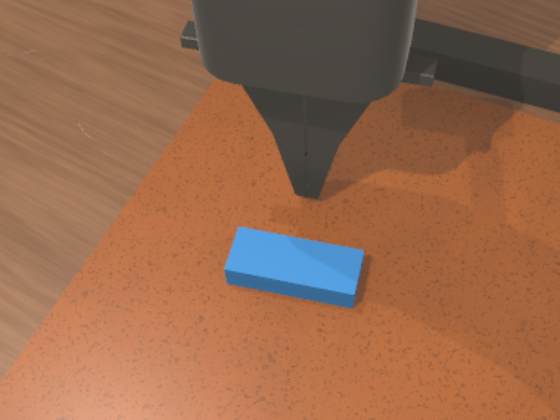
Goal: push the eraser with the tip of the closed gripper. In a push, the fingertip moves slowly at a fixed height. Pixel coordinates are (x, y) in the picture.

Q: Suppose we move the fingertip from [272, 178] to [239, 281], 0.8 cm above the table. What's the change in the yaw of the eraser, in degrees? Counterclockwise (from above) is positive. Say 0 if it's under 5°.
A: 42
